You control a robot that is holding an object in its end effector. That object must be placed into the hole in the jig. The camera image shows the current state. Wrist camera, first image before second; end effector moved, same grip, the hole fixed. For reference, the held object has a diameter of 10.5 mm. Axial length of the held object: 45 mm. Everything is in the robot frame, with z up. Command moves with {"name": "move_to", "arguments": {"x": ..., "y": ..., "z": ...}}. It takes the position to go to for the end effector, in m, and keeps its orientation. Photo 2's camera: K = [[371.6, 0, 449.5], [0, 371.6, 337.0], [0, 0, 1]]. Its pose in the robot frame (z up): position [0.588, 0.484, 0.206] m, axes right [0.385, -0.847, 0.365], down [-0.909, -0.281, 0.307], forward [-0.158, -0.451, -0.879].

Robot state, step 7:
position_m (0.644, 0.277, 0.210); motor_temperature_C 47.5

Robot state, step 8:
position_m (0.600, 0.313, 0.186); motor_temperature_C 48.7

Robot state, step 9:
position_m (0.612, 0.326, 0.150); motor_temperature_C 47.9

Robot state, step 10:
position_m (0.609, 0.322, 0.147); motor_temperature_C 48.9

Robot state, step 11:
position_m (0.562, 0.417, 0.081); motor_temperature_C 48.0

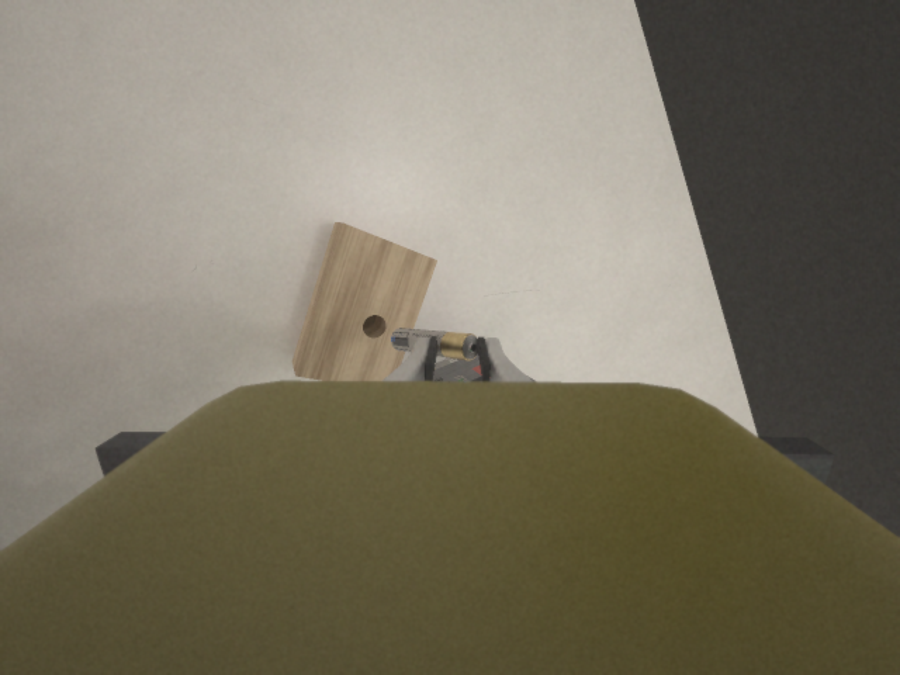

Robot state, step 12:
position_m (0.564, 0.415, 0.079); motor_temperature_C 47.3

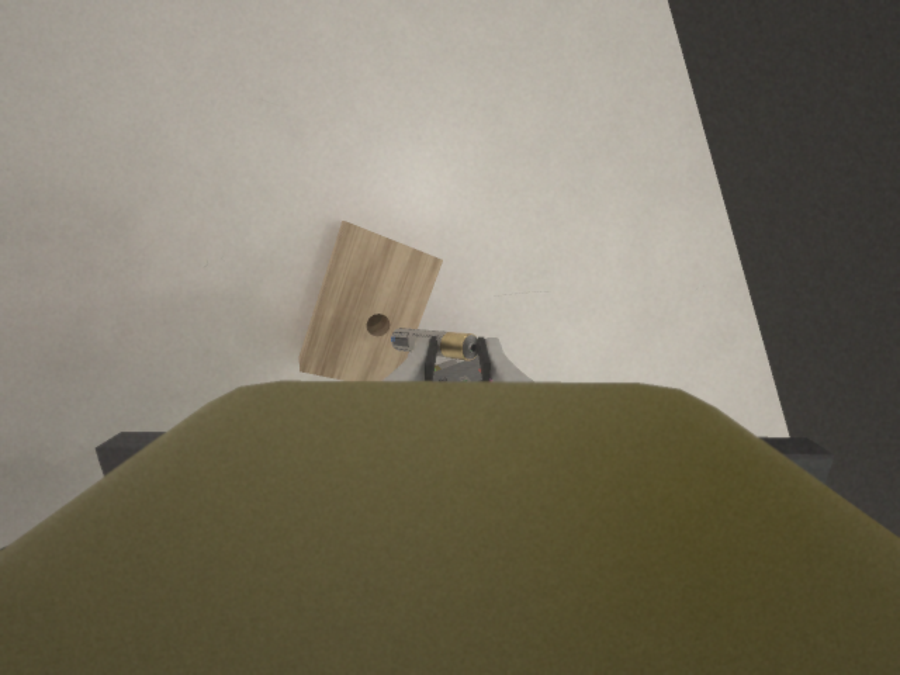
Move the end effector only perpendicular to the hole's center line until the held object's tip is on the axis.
{"name": "move_to", "arguments": {"x": 0.562, "y": 0.419, "z": 0.079}}

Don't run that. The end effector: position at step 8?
(0.600, 0.313, 0.186)

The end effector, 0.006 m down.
{"name": "move_to", "arguments": {"x": 0.564, "y": 0.415, "z": 0.073}}
